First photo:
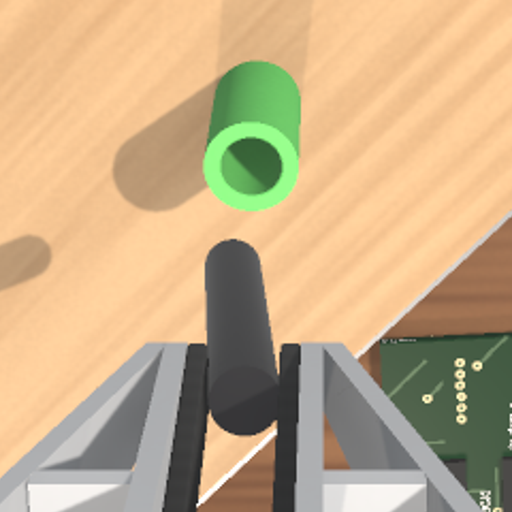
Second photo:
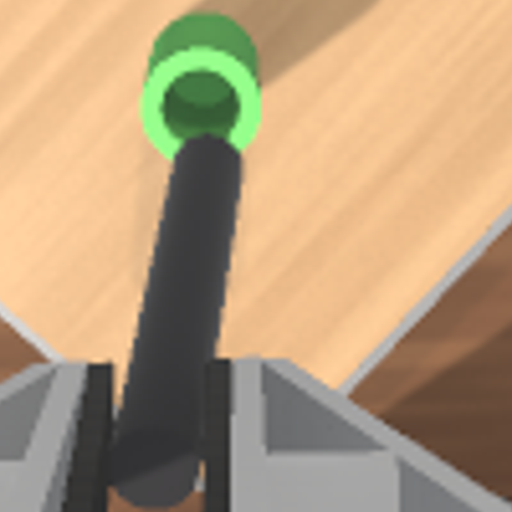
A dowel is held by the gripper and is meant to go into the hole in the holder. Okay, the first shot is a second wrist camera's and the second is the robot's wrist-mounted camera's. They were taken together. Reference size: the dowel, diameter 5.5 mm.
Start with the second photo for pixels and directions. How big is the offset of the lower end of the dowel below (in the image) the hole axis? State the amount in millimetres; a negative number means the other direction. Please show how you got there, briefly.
Tip at [208, 167], hole at [200, 108]
Gap along the axis ≈ 26.1 mm
Pushed straight in, it lands at [211, 103]
Its miss has a component of 4.7 px toward the top of the picture
Scale that way ≈ 11.24 px/mm
Offset = 4.7 / 11.24 = 0.4 mm
So: -0.4
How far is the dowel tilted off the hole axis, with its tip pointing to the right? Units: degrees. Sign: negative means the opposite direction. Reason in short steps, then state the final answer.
Tip at [208, 167]
30 mm back along its center line: [174, 350]
If it were straight, that would be at [203, 266]
The difference has a component of 29.3 px to the left
At about 15.44 px/mm, that's 29.3 / 15.44 = 1.9 mm
Its back end leans asin(1.9 / 30) = 4° that way, so its tip points to the right
So: 4
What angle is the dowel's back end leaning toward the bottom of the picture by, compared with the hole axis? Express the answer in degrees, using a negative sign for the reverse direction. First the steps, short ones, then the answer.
Tip at [208, 167]
30 mm back along its center line: [174, 350]
If it were straight, that would be at [203, 266]
The difference has a component of 86.8 px toward the bottom of the picture
At about 15.05 px/mm, that's 86.8 / 15.05 = 5.8 mm
Its back end leans asin(5.8 / 30) = 11° that way, so its tip points toward the top of the picture
So: 11
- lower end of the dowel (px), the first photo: [232, 266]
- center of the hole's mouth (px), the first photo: [251, 167]
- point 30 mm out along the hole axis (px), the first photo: [240, 279]
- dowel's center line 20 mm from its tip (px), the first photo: [237, 317]
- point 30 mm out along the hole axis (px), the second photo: [195, 183]
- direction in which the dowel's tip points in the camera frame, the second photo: [0.05, -0.31, 0.95]
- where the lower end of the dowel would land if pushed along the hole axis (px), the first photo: [243, 170]
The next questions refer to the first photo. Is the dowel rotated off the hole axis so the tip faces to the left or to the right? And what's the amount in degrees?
left, 3°
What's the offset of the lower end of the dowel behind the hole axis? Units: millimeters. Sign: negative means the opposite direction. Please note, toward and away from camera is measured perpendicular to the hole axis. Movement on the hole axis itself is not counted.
0.5
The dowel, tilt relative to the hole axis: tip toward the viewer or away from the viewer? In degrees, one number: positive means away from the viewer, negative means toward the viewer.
11
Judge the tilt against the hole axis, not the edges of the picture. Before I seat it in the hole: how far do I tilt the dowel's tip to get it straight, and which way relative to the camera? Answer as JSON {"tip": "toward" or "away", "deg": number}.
{"tip": "toward", "deg": 11}
